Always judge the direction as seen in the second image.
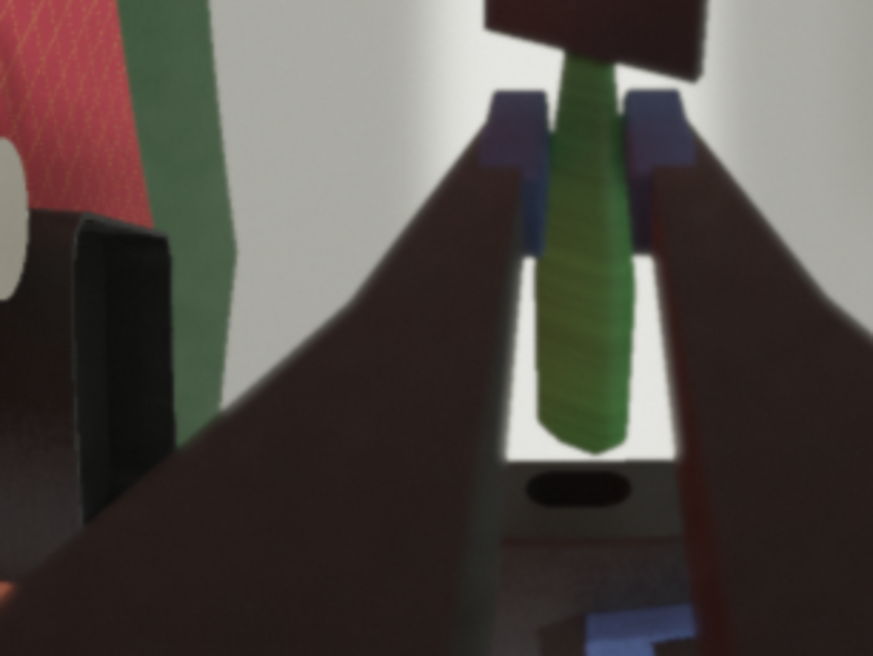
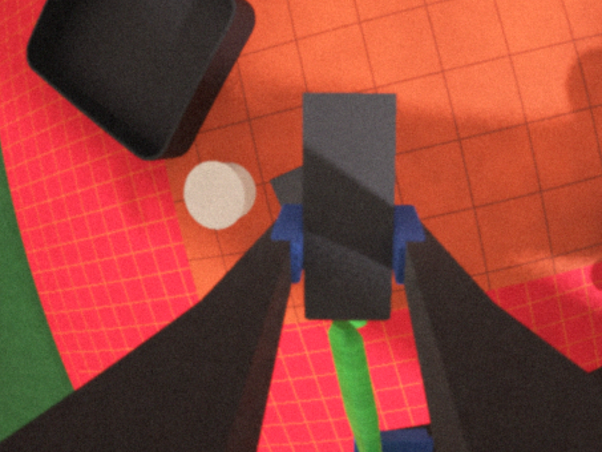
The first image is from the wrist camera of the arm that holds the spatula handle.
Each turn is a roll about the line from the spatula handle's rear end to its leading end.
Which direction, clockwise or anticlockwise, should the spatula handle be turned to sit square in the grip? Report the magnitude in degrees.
clockwise, 27°

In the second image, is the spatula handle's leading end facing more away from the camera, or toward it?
toward
